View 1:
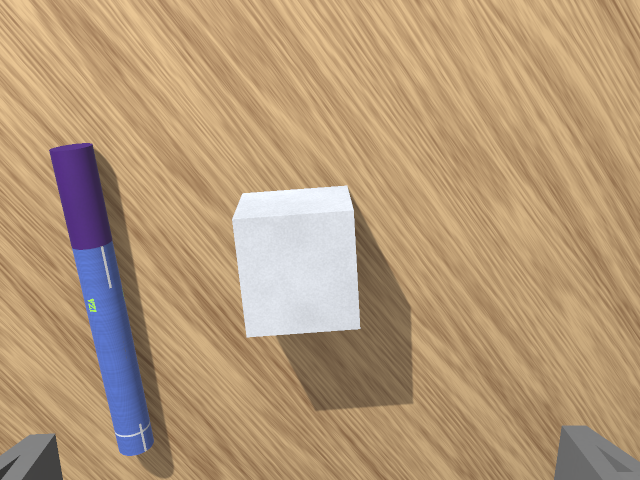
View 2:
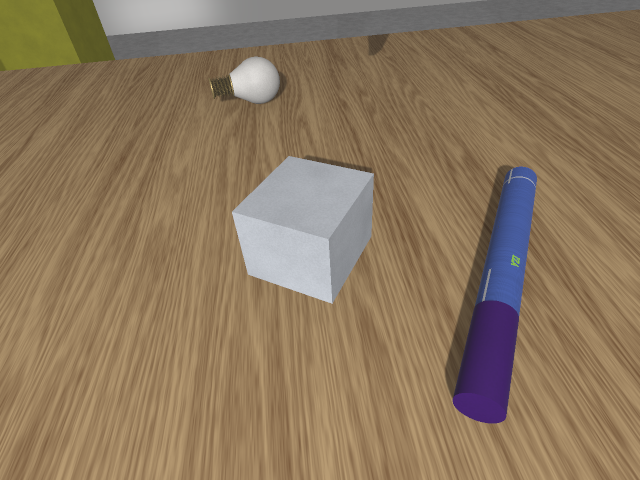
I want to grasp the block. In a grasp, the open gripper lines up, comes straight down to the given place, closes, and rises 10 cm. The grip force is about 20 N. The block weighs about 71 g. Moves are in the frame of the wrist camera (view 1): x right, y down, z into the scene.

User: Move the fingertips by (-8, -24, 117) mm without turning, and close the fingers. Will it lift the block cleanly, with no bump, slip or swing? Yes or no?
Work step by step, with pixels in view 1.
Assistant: Open fingertips: (176, 281) and (410, 279)
Their height above the table: 43 mm
Way in: clear.
Between the pads: nothing. They close 5 mm short of it.
Answer: No

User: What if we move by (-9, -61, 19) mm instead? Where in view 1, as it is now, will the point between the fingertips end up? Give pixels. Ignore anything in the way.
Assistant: (266, 132)

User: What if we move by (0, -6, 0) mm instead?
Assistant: (310, 432)

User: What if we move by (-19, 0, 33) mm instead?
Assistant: (229, 412)

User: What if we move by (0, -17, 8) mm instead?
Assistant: (311, 357)

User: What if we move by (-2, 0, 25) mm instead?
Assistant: (301, 422)

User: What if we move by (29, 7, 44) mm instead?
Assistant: (430, 426)

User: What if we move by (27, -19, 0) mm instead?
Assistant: (467, 357)
